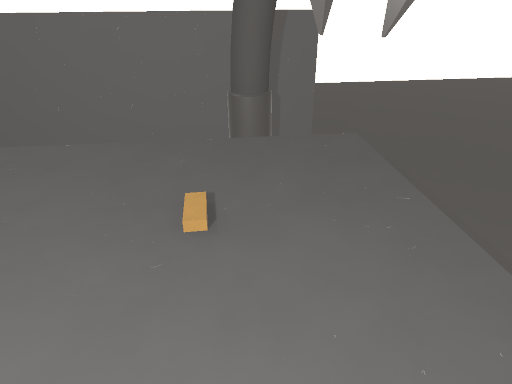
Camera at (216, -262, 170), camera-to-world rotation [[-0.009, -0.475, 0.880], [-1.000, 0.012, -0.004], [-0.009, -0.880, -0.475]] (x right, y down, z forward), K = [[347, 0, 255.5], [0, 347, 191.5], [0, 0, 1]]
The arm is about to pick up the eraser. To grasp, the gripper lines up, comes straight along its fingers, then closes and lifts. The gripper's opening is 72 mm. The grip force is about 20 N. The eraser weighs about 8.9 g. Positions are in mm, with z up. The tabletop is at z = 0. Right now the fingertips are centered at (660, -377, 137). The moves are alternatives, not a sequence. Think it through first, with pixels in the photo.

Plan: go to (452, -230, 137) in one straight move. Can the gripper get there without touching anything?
Path of the gripper's tip: (350, 35) to (202, 63)
Height above the table: 137 mm to 137 mm
Nothing is in the way.
Answer: Yes

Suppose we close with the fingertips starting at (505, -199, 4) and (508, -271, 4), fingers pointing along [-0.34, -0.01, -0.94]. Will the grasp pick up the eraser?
Open fingertips: (189, 202) and (263, 199)
Their height above the table: 4 mm
Way in: a finger hits the eraser at (185, 193).
Answer: No.
